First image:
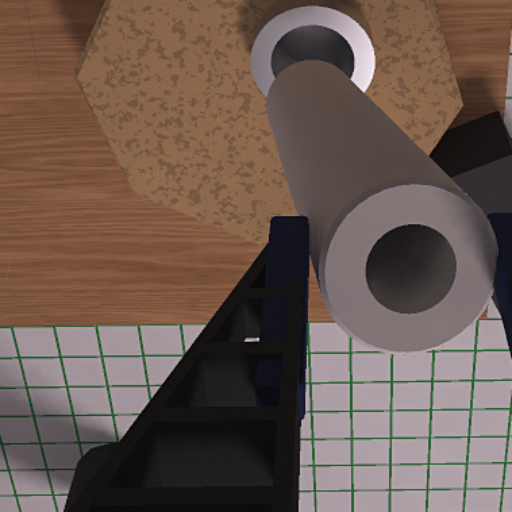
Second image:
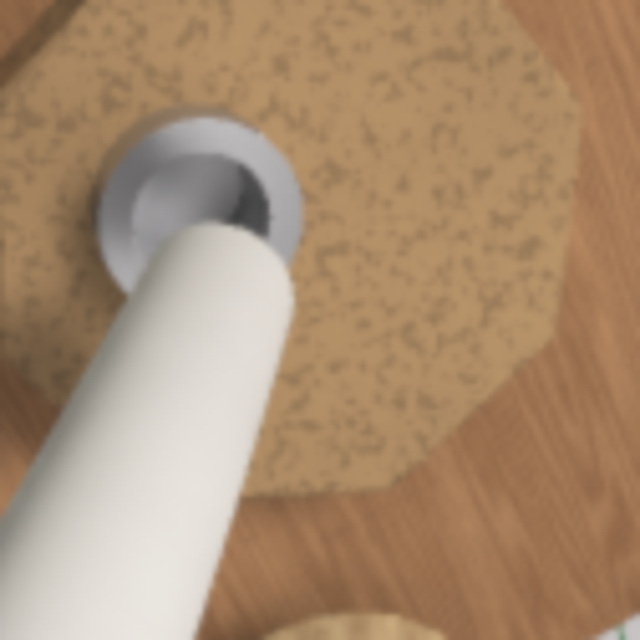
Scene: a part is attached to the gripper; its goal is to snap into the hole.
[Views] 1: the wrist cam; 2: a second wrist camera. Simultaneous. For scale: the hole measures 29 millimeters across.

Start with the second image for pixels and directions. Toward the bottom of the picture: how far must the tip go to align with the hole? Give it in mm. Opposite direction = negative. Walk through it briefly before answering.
Tip at [217, 296], hole at [202, 221]
Gap along the axis ≈ 37.9 mm
Pushed straight in, it lands at [178, 232]
Its miss has a component of 11.8 px toward the bottom of the picture
Scale that way ≈ 4.72 px/mm
Offset = 11.8 / 4.72 = 2.5 mm
Answer: -2.5

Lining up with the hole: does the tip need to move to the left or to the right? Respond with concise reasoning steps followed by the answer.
Tip at [217, 296], hole at [202, 221]
Gap along the axis ≈ 37.9 mm
Pushed straight in, it lands at [178, 232]
Its miss has a component of 23.0 px to the left
Scale that way ≈ 4.77 px/mm
Offset = 23.0 / 4.77 = 4.8 mm
Answer: Right

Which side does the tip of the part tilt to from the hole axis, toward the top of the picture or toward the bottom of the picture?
Up

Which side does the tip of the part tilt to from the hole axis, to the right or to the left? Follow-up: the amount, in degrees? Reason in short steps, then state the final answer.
Tip at [217, 296]
50 mm back along its center line: [163, 423]
If it were straight, that would be at [287, 415]
The difference has a component of 117.2 px to the left
At about 6.55 px/mm, that's 117.2 / 6.55 = 17.9 mm
Its back end leans asin(17.9 / 50) = 21° that way, so its tip points to the right
Answer: 21° right
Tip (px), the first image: [311, 105]
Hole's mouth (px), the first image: [312, 63]
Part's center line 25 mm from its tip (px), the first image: [321, 121]
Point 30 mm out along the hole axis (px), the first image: [311, 107]
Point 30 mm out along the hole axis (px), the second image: [234, 269]
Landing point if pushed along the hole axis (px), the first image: [313, 48]

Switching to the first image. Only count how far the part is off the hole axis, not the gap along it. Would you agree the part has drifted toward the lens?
Yes
